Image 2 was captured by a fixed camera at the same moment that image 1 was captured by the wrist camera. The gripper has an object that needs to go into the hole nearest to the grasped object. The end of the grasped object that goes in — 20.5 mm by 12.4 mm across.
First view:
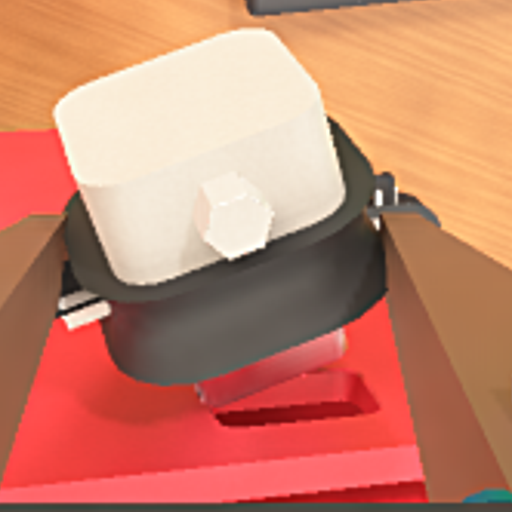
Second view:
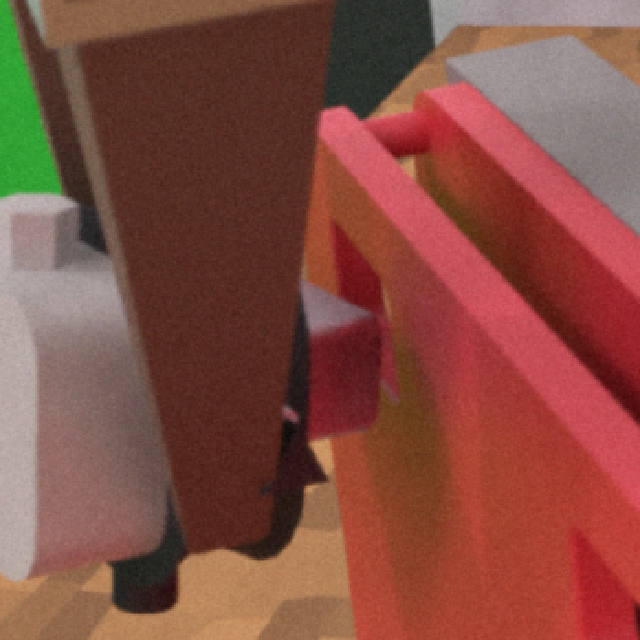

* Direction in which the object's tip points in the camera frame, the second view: [0.79, -0.11, 0.60]
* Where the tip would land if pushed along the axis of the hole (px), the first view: (266, 391)
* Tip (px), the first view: (266, 358)

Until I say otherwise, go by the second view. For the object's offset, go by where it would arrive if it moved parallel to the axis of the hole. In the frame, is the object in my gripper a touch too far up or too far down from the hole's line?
down

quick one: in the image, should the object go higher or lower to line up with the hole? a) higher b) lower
a
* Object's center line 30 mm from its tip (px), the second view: (63, 393)
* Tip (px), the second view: (327, 347)

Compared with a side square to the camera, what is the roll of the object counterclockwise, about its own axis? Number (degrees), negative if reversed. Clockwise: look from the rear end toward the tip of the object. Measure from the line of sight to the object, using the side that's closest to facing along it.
-22.1

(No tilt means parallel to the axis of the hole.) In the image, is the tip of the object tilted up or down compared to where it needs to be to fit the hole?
down
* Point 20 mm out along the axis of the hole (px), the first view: (293, 256)
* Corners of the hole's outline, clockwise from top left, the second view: (328, 214), (385, 286), (400, 408), (343, 329)

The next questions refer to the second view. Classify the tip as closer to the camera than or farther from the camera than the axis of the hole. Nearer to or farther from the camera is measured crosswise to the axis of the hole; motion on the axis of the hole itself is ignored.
Closer

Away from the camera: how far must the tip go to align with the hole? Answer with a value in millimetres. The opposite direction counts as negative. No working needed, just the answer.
1.8
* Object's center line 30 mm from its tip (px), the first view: (204, 171)
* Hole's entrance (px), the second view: (363, 308)

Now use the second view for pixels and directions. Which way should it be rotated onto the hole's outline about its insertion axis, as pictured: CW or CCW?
CW

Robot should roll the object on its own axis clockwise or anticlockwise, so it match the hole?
clockwise
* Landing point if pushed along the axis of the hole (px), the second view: (373, 337)

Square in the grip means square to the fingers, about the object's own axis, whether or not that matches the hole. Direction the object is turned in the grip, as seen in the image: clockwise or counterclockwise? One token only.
counterclockwise

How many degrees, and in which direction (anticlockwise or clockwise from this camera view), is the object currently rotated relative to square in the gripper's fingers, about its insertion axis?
16.2°, anticlockwise
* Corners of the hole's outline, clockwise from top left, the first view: (202, 381), (355, 367), (385, 411), (220, 428)
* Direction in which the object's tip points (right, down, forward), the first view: [0.25, 0.79, 0.55]

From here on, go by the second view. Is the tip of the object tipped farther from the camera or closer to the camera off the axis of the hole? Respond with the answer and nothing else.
Farther
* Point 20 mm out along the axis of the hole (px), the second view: (175, 350)
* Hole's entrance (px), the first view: (291, 396)
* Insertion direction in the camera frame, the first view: [0.00, 0.94, 0.34]

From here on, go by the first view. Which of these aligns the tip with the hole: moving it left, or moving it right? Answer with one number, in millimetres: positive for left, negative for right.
-3.4

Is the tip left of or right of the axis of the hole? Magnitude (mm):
Left, 3.4 mm

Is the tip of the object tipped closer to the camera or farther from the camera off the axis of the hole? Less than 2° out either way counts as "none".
Farther

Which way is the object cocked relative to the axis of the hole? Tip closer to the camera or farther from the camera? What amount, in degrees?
Farther, 15.4°
